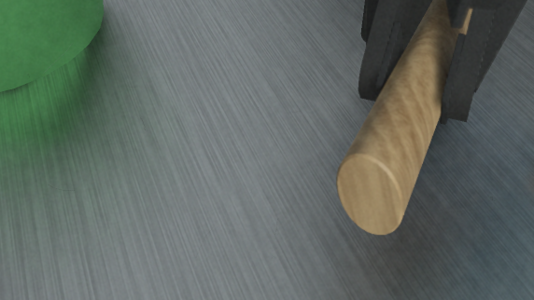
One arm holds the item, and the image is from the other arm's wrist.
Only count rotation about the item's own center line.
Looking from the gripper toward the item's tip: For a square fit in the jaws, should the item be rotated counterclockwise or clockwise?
Counterclockwise
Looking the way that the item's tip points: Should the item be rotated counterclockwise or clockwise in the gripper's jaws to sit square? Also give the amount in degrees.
Counterclockwise, 16.7 degrees
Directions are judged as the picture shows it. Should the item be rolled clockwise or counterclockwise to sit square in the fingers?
Clockwise
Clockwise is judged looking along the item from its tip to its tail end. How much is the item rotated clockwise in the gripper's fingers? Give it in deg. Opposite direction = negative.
-16.7
